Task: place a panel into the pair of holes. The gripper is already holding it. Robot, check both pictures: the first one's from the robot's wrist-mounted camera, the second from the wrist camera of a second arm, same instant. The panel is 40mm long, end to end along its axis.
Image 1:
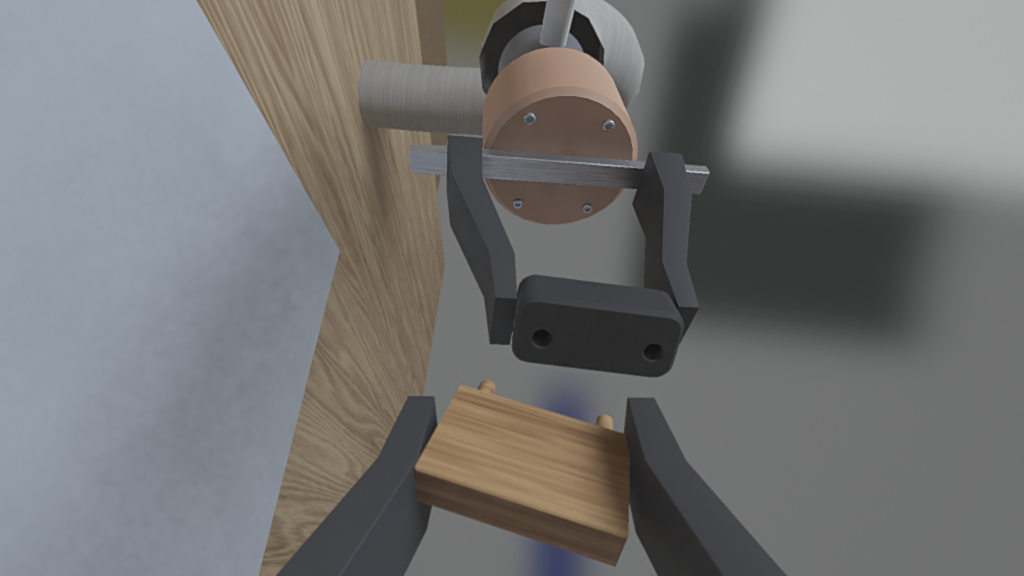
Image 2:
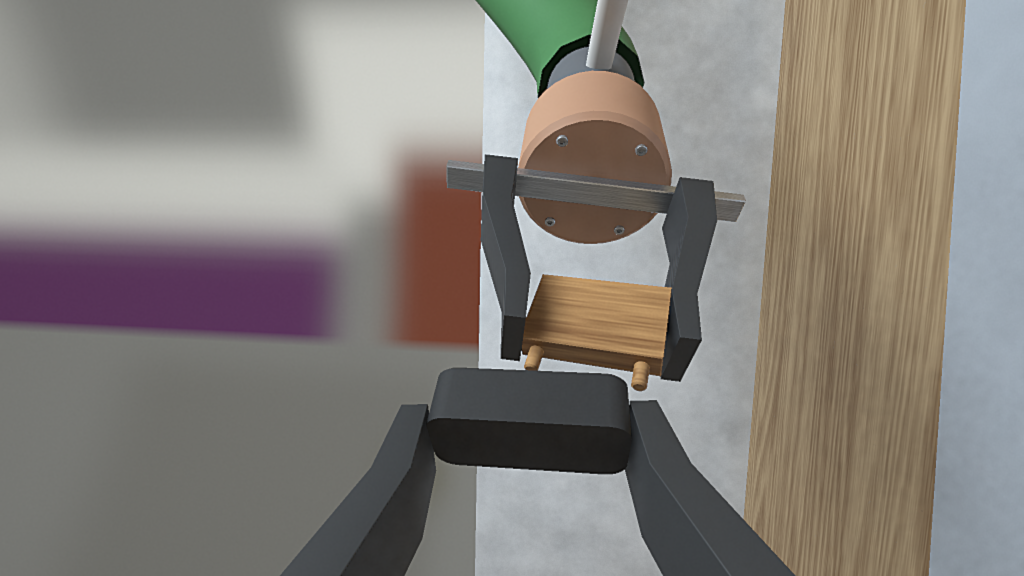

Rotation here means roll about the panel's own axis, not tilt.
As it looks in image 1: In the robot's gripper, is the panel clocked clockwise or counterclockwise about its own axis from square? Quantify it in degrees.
Clockwise, 11.8°

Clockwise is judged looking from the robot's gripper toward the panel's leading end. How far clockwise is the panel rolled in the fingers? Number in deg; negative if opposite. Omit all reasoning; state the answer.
+11.8

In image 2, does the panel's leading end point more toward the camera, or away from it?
Toward

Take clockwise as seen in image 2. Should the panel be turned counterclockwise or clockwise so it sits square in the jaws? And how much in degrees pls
Clockwise, 11.8°

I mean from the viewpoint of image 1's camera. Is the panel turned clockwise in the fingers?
Yes
